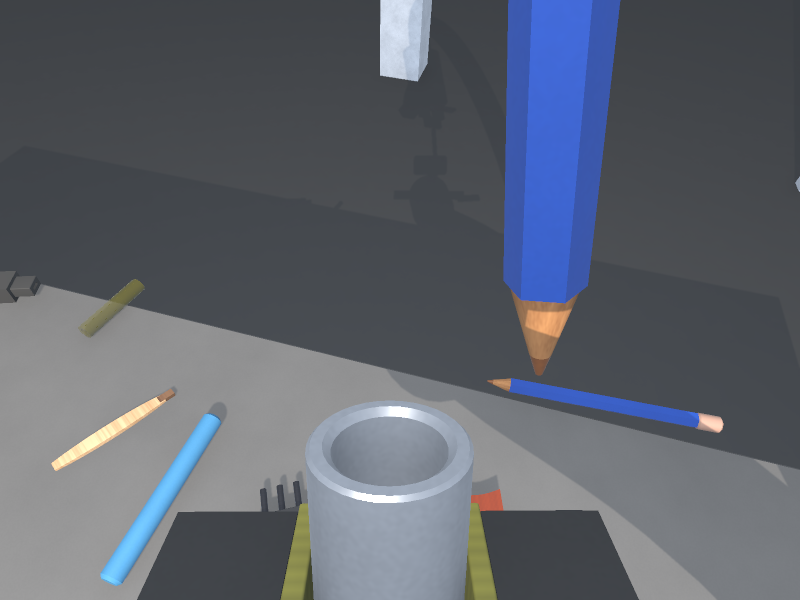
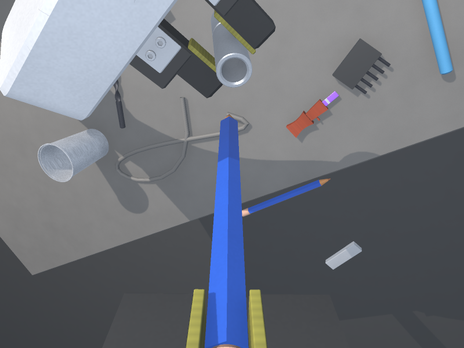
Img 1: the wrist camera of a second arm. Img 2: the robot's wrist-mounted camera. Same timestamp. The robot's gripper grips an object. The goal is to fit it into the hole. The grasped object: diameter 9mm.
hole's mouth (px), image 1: (389, 441)
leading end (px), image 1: (538, 373)
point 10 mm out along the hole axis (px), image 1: (390, 348)
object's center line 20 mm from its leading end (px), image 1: (548, 222)
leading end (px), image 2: (229, 115)
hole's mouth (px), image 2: (234, 71)
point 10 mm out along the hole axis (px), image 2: (236, 82)
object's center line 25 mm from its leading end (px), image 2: (229, 136)
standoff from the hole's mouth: 0 mm
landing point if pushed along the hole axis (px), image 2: (229, 114)
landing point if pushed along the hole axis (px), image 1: (538, 374)
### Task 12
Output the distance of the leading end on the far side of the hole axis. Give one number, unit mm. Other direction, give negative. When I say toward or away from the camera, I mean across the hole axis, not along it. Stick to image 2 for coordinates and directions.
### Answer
22
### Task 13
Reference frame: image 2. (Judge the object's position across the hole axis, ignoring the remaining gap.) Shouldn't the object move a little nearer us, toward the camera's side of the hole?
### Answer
Yes
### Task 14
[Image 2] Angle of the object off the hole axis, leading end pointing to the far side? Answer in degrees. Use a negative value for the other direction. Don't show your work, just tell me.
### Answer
13
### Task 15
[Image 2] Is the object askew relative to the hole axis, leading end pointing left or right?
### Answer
right
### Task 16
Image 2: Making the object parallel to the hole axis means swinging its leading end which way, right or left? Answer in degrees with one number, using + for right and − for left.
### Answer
-3
